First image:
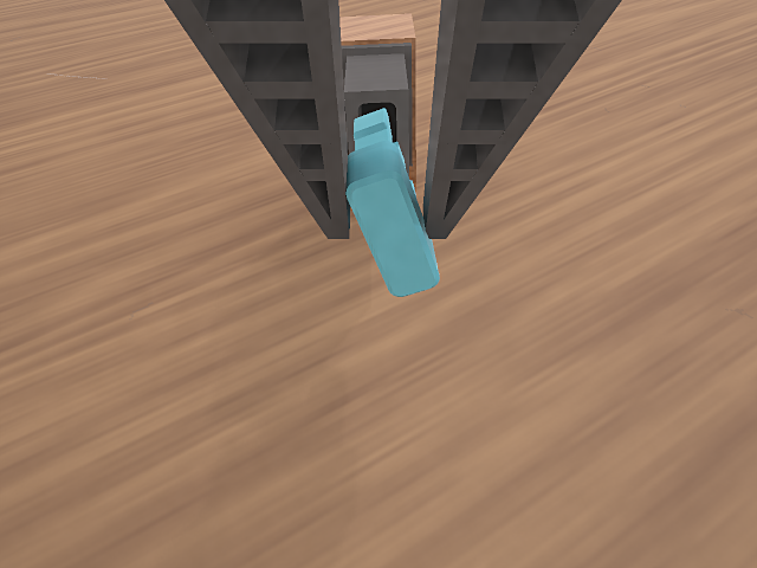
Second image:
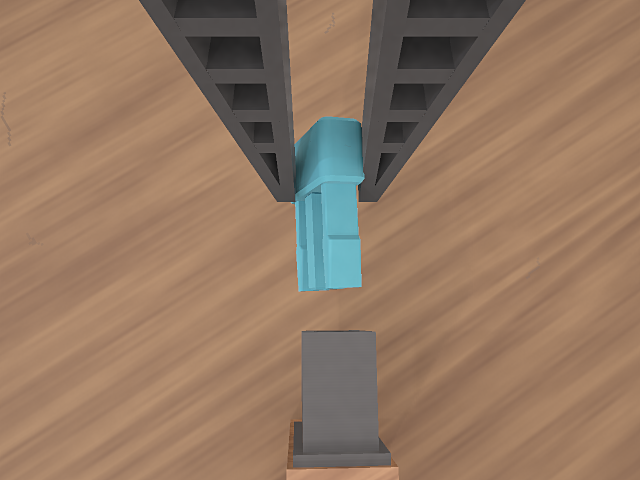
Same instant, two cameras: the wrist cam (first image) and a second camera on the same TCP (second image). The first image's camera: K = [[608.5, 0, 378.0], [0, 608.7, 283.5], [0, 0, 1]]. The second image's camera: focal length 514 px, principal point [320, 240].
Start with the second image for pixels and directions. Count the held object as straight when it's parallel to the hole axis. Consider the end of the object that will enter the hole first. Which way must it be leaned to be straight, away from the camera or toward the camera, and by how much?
Toward the camera, 3°
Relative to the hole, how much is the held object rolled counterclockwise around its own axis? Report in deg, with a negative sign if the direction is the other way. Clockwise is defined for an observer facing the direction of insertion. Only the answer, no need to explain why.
+17
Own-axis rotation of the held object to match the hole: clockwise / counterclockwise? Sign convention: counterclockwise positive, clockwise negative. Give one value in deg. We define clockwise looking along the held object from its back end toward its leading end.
-17
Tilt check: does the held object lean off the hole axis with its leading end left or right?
right
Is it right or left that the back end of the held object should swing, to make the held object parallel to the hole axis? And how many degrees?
2° right
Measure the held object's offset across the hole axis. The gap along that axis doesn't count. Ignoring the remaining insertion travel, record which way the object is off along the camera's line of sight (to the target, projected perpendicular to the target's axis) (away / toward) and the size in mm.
Toward, 4 mm
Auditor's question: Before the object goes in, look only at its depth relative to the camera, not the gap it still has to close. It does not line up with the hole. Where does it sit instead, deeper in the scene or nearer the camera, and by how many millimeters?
Nearer the camera, 4 mm
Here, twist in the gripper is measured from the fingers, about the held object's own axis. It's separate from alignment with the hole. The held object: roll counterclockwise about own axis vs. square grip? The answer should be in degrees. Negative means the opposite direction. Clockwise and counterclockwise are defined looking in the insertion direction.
+20
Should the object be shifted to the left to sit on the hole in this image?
No
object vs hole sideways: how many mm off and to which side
1 mm, left
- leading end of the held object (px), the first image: [385, 154]
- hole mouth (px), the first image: [379, 151]
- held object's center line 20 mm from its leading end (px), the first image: [390, 196]
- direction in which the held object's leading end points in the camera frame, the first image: [-0.04, -0.61, 0.79]
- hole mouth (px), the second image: [333, 331]
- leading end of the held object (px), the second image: [327, 289]
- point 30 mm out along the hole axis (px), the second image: [332, 208]
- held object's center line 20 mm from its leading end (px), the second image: [323, 205]
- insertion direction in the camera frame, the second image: [0.01, 0.99, -0.16]
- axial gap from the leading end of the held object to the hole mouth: 10 mm
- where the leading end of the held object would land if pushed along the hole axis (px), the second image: [328, 331]
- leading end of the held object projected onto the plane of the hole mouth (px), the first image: [384, 136]
